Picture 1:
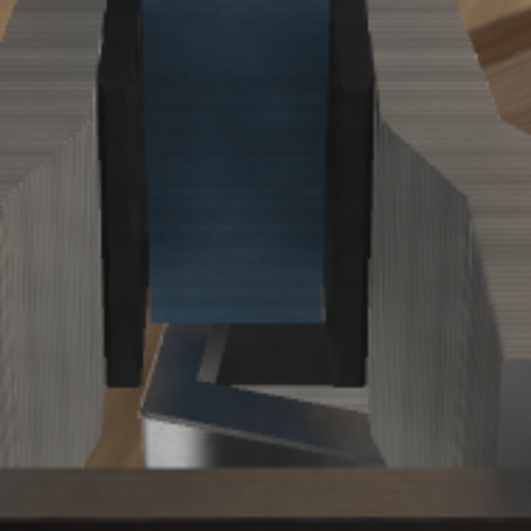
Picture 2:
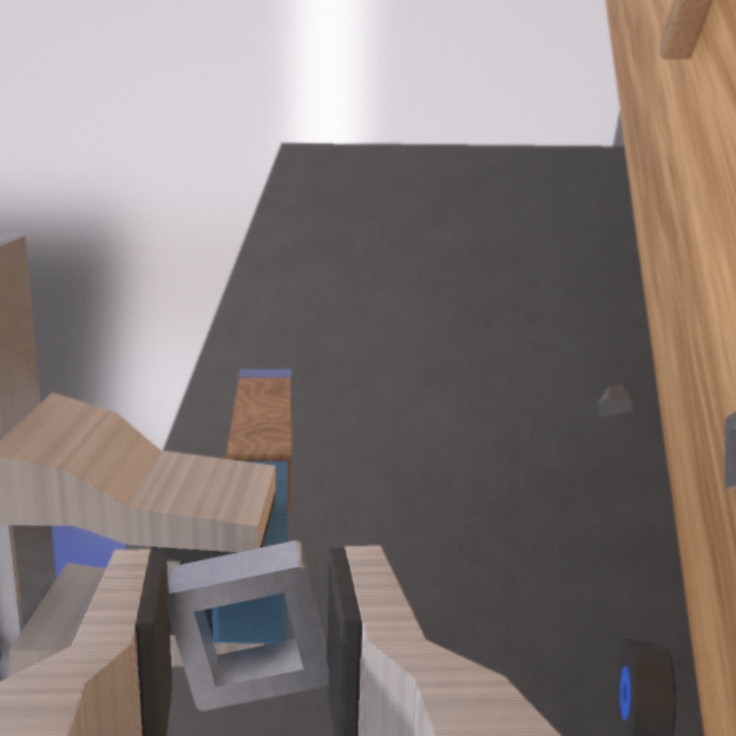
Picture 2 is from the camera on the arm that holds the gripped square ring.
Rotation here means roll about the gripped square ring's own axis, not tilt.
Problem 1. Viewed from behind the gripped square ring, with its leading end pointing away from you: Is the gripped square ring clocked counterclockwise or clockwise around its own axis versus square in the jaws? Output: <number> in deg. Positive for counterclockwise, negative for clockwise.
12
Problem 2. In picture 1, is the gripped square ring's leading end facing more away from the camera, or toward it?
toward
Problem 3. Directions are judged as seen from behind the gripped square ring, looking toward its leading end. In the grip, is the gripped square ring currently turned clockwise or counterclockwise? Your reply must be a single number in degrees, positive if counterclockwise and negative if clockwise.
12
